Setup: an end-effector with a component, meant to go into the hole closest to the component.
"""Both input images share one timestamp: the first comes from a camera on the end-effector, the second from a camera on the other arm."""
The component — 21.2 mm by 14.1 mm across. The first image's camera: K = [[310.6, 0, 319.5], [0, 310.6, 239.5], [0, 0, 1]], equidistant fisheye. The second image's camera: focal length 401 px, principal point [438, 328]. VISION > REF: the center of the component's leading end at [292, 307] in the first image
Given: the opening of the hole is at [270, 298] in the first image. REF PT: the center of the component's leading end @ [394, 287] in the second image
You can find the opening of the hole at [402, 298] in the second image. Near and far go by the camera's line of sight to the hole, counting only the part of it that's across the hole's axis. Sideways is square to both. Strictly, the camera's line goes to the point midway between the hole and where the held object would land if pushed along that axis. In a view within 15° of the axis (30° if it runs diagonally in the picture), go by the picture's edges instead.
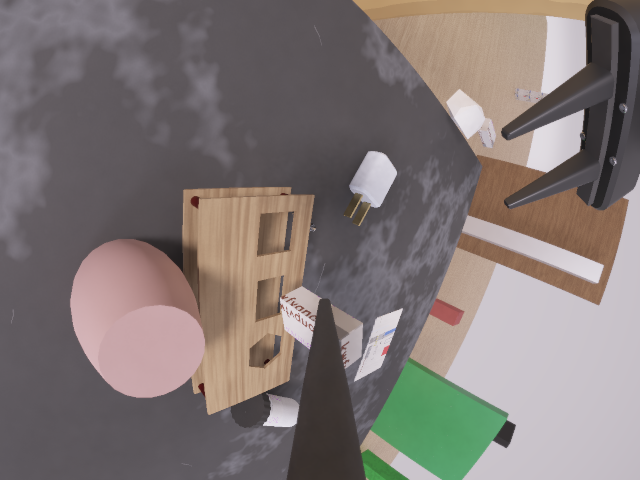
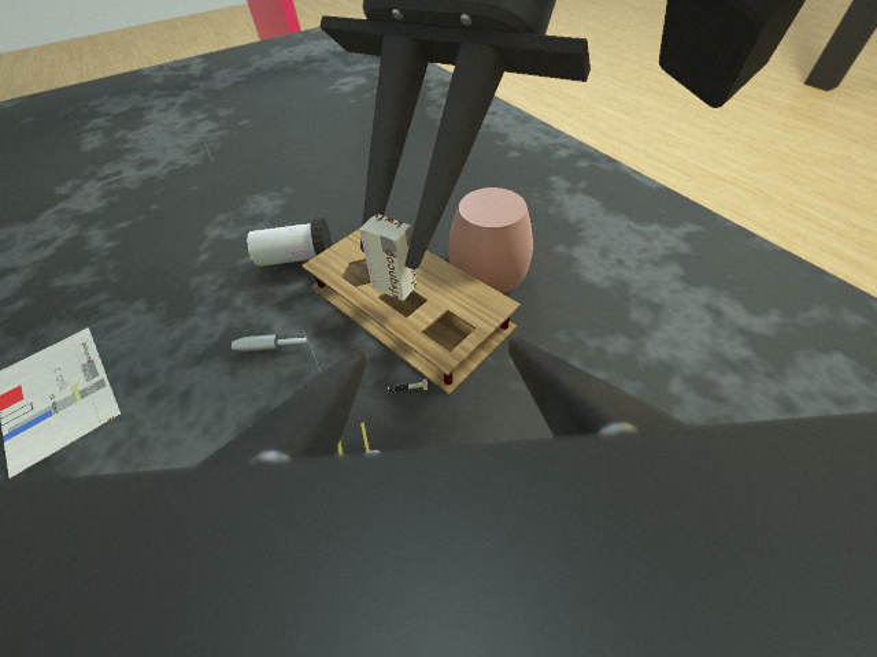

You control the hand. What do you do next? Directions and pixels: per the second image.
Twist the component 13° clockwise, as seen from its rear end. Move the component 3.3 mm to the right and 2.8 mm away from the viewer. Then guide it straight in.
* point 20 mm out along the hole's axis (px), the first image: [293, 316]
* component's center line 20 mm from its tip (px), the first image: [318, 326]
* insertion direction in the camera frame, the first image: [-0.68, -0.32, 0.66]
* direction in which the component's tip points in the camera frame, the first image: [-0.67, -0.29, 0.68]
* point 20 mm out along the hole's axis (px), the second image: [398, 274]
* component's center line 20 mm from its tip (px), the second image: [390, 260]
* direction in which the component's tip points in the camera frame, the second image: [0.02, 0.62, 0.78]
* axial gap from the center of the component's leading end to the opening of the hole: 13.7 mm
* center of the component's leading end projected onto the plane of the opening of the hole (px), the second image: [397, 303]
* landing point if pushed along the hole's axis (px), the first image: [277, 296]

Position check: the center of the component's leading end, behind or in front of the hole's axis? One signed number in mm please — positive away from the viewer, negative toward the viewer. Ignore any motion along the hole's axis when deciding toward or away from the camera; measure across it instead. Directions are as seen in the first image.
3.0

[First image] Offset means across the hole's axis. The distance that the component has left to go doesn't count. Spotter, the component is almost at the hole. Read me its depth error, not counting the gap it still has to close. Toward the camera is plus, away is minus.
-3.0 mm

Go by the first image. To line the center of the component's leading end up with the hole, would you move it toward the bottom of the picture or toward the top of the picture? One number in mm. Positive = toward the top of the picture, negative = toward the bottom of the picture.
-3.2
